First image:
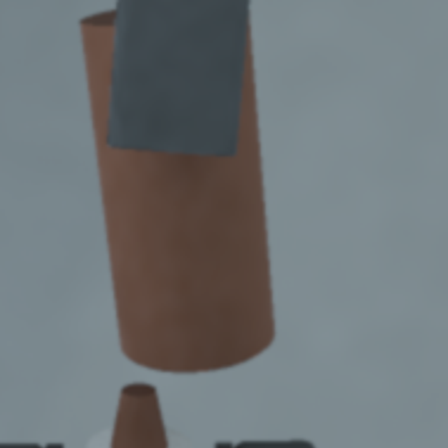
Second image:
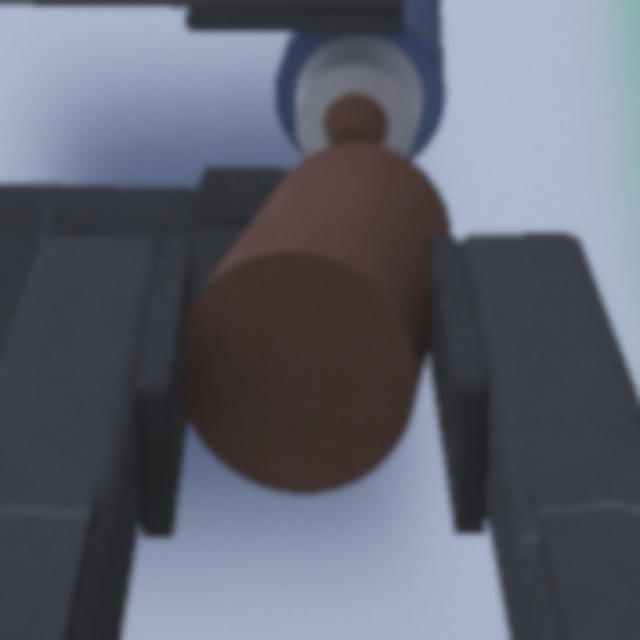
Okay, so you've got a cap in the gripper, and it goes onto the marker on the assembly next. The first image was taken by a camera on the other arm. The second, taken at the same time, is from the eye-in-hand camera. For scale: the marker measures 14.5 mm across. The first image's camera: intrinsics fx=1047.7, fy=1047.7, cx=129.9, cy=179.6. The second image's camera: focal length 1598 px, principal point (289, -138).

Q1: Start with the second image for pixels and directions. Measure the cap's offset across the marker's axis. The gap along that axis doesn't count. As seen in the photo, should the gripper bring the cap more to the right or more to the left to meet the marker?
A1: It should bring it more to the left.

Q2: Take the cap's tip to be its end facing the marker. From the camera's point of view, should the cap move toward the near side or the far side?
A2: Toward the near side.

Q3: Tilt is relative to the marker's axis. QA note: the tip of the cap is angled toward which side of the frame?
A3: Right

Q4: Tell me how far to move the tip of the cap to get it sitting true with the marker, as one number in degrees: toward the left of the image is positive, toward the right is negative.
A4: 6°

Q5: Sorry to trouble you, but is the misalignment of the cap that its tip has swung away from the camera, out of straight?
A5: Yes
